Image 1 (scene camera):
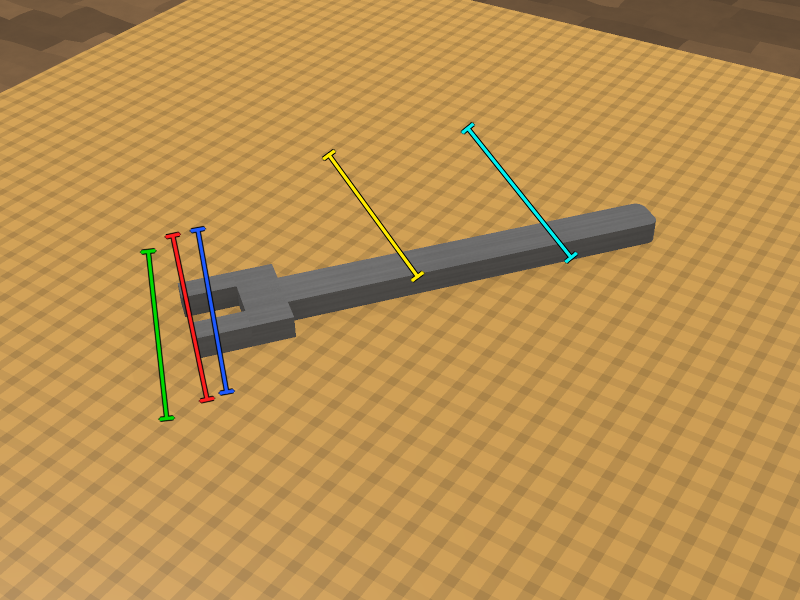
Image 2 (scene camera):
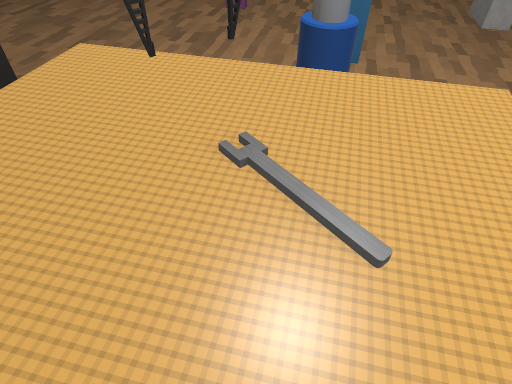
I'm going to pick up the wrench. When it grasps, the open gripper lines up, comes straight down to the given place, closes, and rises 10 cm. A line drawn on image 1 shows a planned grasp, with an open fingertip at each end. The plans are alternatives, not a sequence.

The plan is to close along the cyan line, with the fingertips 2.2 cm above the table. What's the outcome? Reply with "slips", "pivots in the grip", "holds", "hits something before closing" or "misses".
misses

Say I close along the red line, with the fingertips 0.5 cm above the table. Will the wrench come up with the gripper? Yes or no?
Yes
